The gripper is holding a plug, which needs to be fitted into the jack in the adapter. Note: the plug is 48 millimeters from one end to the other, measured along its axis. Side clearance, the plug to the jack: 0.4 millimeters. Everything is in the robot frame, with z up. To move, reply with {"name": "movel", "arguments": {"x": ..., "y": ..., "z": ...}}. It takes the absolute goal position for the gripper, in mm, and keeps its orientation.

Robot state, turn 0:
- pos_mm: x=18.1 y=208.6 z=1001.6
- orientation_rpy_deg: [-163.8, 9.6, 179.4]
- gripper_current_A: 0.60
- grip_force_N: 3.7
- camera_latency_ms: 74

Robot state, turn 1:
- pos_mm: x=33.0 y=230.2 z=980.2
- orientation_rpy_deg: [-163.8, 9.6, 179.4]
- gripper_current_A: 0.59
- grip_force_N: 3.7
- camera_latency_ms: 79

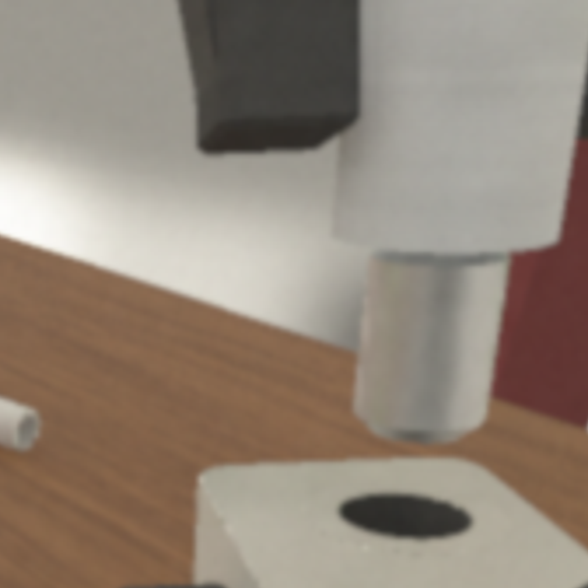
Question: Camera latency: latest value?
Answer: 79 ms

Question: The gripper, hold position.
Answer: {"name": "movel", "arguments": {"x": 33.0, "y": 230.2, "z": 980.2}}

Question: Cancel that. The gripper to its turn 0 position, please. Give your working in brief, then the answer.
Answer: Now at x=33.0 y=230.2 z=980.2
Move by x=-14.9 y=-21.6 z=21.4
x: 33.0 - 14.9 = 18.1
y: 230.2 - 21.6 = 208.6
z: 980.2 + 21.4 = 1001.6
Answer: {"name": "movel", "arguments": {"x": 18.1, "y": 208.6, "z": 1001.6}}
